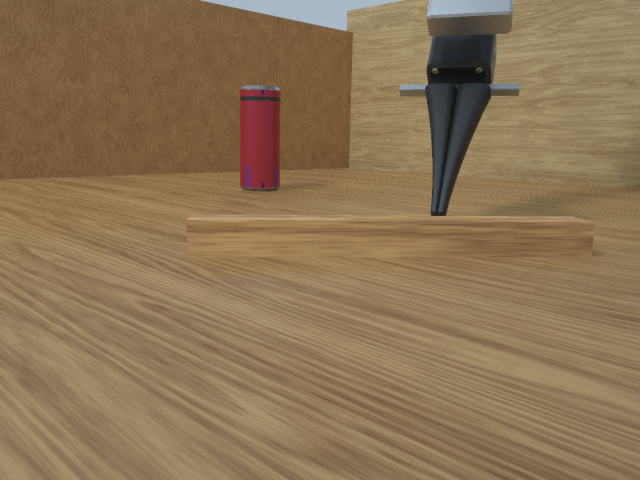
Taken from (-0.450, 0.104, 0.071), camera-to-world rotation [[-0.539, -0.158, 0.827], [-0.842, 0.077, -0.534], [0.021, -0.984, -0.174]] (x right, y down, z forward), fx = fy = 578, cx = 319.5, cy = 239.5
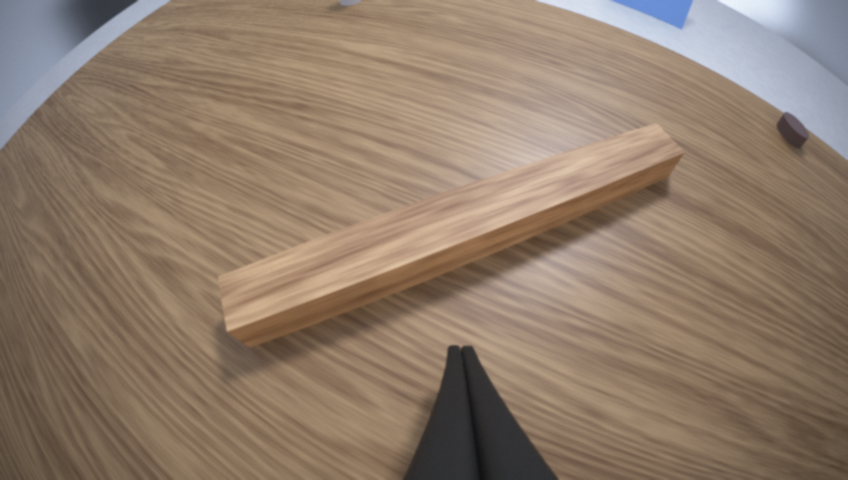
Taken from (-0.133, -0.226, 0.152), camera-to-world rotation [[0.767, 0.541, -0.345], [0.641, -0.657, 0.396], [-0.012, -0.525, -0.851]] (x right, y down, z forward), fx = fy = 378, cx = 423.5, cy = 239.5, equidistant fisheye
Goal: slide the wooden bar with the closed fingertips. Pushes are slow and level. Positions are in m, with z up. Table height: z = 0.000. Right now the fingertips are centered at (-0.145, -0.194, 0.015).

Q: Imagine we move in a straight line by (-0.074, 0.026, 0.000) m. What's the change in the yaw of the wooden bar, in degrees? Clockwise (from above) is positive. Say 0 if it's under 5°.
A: 18

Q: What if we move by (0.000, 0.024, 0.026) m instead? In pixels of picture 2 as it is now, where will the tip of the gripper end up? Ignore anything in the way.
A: (510, 284)

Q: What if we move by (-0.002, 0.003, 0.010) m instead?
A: (463, 343)
